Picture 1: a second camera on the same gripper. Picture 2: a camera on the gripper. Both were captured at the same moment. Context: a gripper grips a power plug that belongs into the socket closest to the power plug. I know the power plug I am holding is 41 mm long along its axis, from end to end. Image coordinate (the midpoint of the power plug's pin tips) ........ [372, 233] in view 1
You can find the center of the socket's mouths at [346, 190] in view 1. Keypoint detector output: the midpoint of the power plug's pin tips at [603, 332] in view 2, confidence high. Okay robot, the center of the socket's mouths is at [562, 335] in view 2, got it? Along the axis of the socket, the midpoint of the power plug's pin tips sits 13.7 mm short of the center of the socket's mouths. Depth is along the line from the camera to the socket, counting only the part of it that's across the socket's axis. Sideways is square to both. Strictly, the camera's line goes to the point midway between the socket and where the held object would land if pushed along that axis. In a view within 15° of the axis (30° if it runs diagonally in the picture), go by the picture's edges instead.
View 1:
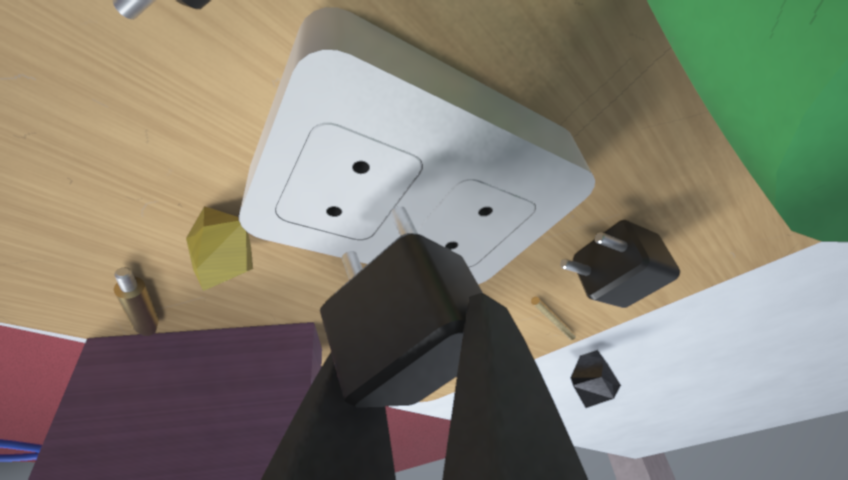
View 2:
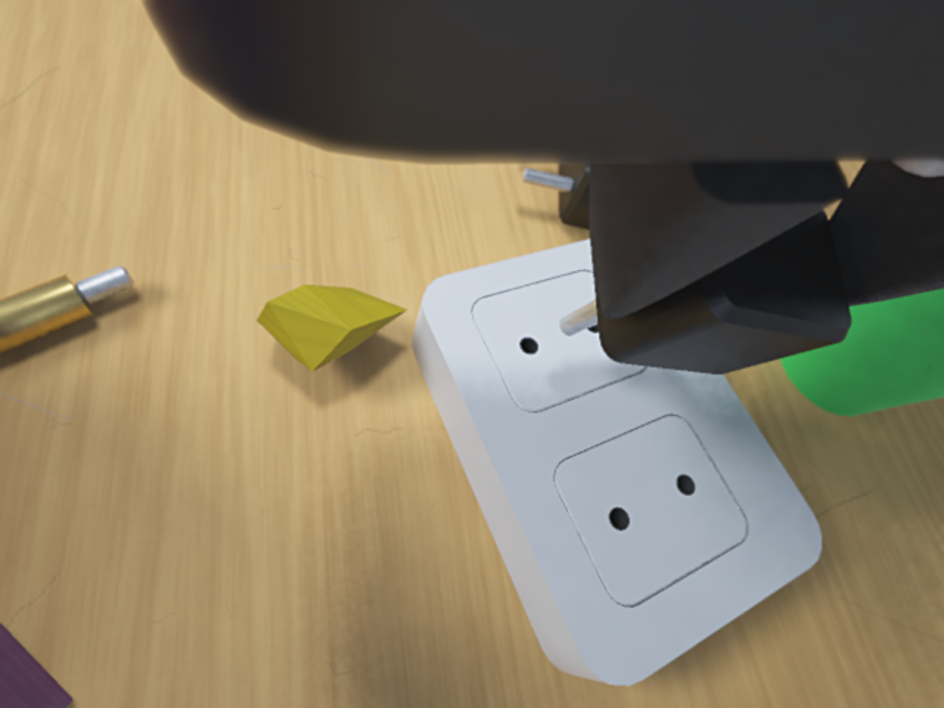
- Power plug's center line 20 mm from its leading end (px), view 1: [397, 293]
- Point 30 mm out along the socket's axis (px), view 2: [620, 261]
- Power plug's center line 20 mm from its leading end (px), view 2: [673, 299]
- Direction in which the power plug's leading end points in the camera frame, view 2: [-0.43, 0.26, 0.86]
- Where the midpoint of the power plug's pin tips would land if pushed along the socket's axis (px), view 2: [577, 359]
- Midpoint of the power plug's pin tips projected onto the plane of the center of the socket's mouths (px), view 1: [370, 196]
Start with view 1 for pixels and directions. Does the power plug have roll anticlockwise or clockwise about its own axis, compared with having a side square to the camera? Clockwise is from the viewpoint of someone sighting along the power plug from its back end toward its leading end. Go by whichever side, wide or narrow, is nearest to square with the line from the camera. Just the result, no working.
Anticlockwise
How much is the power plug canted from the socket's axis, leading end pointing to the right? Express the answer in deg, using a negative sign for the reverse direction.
-15.4
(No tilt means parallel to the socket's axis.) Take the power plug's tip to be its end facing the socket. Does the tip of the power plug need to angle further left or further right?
Further right
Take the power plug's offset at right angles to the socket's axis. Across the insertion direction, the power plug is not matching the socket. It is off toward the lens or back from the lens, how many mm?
Back from the lens, 3 mm.
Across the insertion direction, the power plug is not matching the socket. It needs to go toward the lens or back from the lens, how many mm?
Toward the lens, 3 mm.
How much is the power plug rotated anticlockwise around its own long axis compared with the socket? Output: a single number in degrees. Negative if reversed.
-20.1
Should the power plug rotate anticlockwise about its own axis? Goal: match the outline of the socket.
Yes
